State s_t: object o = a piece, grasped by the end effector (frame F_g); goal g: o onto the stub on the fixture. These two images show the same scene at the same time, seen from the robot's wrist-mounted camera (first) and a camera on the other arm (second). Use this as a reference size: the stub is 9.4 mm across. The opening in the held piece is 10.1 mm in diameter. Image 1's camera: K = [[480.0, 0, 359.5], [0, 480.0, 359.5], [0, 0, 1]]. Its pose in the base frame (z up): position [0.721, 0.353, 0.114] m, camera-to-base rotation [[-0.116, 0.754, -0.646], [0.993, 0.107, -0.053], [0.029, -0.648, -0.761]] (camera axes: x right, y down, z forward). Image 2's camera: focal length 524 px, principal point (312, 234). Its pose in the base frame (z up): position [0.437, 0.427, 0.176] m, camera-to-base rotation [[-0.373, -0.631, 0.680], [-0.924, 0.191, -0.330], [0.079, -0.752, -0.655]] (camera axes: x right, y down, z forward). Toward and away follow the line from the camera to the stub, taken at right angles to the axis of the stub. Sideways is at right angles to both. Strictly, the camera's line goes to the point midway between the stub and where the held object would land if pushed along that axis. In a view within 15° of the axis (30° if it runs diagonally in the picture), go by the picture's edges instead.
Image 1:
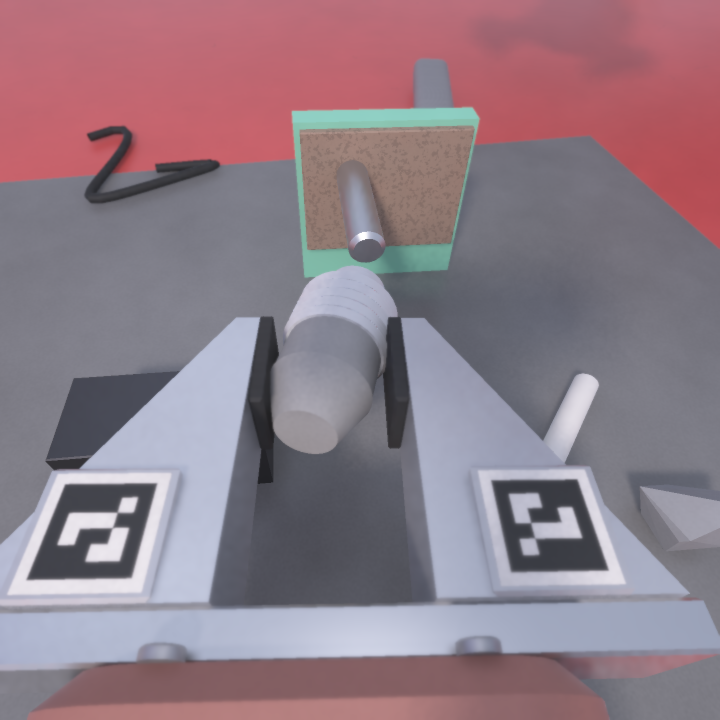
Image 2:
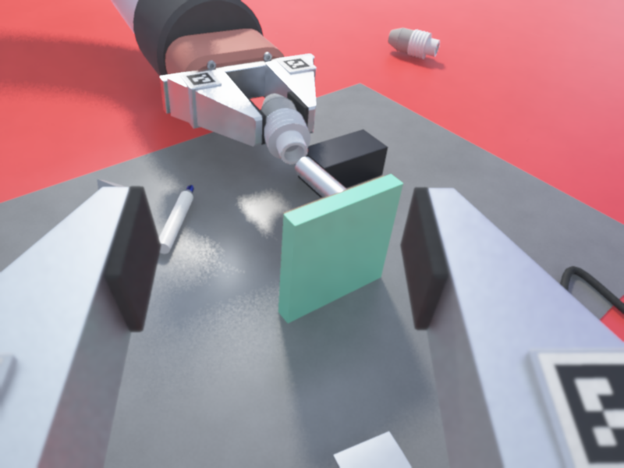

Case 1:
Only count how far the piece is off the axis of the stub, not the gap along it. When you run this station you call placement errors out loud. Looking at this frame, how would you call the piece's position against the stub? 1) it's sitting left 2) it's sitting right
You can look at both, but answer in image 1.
1
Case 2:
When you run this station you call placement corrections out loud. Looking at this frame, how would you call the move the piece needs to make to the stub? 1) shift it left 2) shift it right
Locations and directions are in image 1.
2
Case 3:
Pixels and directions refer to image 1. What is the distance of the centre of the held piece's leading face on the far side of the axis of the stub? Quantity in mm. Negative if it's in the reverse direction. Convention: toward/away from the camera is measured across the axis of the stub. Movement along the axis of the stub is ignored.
1
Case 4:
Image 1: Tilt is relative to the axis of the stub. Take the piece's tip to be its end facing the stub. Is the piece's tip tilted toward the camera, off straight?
No.
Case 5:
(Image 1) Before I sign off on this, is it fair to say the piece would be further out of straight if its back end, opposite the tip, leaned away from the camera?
No
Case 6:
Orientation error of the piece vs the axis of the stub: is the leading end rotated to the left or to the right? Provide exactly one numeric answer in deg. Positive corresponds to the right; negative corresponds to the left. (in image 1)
17
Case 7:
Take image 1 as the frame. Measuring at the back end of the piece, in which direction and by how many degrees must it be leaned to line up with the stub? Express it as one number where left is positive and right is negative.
-17°
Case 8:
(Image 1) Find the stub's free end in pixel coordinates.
(367, 250)
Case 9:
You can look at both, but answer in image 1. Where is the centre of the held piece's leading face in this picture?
(356, 290)
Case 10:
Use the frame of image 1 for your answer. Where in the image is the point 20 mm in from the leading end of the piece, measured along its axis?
(336, 345)
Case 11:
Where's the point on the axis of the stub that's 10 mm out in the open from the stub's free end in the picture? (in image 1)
(373, 276)
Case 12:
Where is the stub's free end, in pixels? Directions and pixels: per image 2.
(301, 164)
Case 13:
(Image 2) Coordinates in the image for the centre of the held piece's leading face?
(294, 153)
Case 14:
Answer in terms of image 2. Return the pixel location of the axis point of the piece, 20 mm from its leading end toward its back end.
(283, 128)
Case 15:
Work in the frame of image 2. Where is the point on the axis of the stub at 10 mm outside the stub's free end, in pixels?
(289, 154)
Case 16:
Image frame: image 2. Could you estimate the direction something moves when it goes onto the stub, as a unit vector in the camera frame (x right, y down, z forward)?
[0.58, 0.57, -0.59]
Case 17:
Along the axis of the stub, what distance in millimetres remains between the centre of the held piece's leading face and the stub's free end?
12 mm
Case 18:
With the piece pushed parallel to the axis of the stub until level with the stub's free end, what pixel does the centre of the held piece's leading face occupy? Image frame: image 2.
(308, 165)
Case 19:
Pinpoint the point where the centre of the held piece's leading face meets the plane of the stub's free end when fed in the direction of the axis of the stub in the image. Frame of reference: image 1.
(351, 258)
